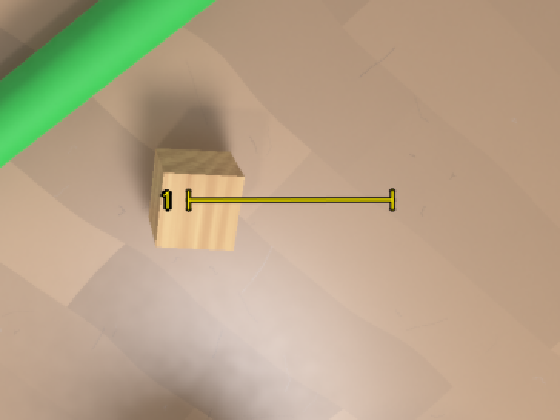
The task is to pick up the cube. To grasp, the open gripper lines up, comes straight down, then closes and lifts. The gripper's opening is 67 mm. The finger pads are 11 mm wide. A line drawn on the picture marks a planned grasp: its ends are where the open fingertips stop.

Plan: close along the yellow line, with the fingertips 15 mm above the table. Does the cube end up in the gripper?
No.
